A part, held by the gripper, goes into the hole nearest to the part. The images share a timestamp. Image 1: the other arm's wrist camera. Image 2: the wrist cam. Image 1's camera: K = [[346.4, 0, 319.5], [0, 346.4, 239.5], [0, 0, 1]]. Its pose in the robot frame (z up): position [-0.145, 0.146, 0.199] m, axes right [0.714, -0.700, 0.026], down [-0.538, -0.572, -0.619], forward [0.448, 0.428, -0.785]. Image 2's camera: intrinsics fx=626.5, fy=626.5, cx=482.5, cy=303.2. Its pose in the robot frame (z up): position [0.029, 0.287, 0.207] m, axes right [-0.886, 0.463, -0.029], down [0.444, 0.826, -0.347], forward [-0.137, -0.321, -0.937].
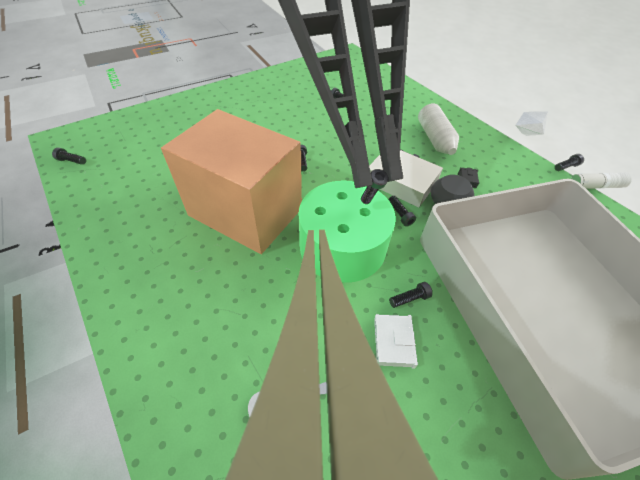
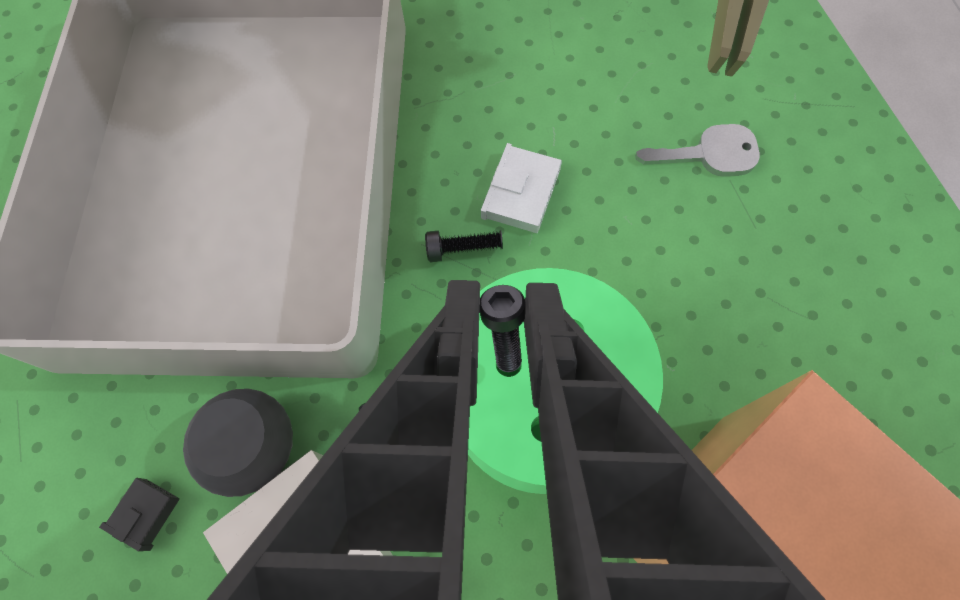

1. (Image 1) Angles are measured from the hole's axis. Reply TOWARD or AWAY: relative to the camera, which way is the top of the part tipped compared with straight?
TOWARD
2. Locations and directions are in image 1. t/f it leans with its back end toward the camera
true
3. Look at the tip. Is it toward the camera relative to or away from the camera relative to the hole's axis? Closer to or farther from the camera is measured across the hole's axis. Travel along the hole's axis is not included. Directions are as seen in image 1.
Away
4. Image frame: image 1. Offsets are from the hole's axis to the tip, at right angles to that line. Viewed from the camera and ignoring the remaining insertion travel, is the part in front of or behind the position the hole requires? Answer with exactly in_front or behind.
behind
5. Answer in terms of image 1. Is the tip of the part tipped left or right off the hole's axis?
Left
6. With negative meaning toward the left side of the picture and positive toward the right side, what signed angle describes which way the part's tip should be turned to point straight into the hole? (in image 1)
+12°
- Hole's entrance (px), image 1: (364, 212)
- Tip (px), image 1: (365, 199)
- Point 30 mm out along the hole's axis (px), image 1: (370, 181)
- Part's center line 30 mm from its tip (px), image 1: (379, 176)
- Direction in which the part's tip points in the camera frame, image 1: [-0.17, 0.39, 0.90]
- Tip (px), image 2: (509, 361)
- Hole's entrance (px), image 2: (508, 363)
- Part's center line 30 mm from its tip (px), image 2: (501, 301)
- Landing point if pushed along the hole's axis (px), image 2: (508, 370)
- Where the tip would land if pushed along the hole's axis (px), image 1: (363, 210)
